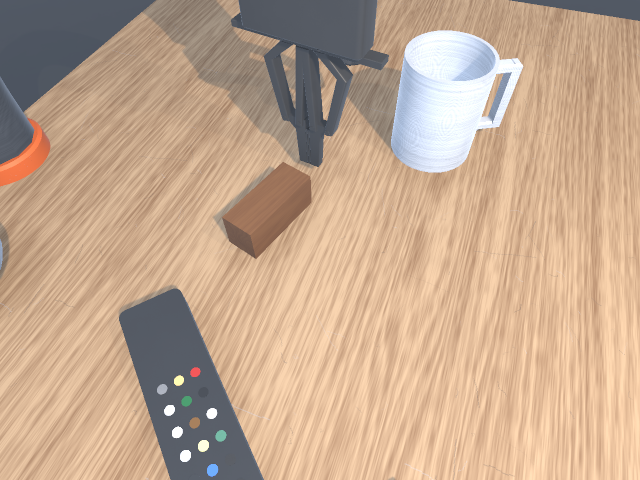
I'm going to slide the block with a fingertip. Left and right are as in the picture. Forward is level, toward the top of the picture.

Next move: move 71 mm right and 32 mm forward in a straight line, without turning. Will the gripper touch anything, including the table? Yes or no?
Yes
